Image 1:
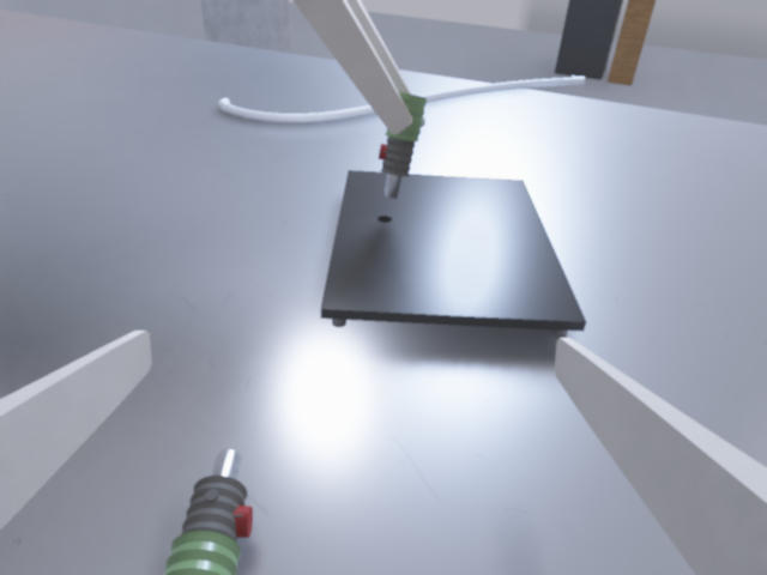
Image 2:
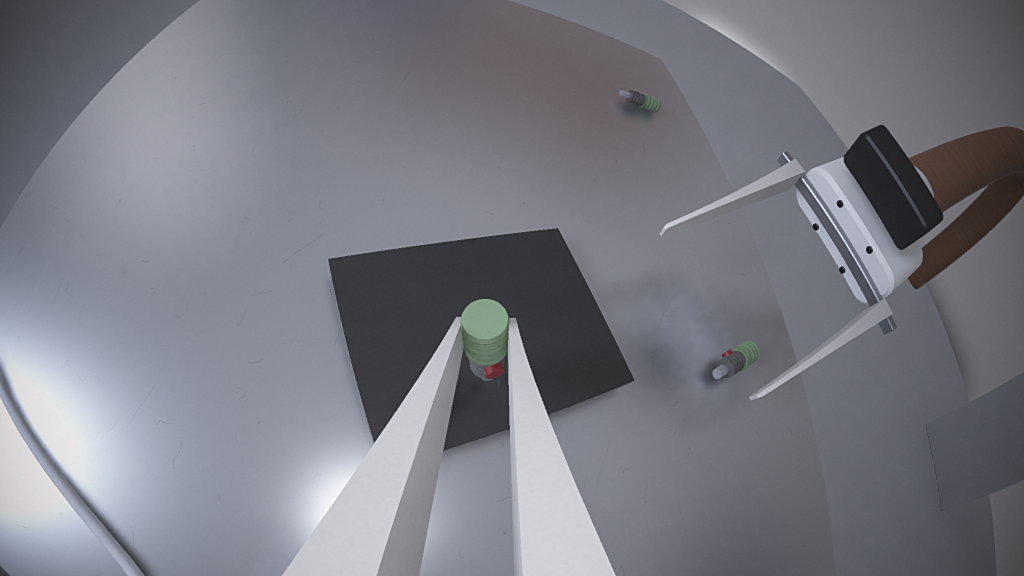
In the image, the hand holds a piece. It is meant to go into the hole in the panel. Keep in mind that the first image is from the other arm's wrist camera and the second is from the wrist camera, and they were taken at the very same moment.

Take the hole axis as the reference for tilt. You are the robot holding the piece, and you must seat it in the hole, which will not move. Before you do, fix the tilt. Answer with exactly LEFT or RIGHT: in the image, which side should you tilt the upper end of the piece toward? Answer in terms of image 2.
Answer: RIGHT
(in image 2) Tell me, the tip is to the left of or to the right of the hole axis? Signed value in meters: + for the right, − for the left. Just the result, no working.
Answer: -0.004
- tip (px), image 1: (390, 196)
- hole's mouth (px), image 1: (384, 219)
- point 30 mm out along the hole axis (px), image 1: (388, 148)
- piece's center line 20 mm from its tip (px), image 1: (400, 147)
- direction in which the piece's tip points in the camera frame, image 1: [-0.19, 0.93, 0.32]
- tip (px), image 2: (487, 373)
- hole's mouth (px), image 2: (492, 382)
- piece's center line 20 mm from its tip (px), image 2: (486, 350)
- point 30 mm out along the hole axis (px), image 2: (519, 353)
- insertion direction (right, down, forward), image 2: [-0.34, 0.51, 0.79]
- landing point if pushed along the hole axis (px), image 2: (481, 380)
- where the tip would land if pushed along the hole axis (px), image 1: (389, 215)
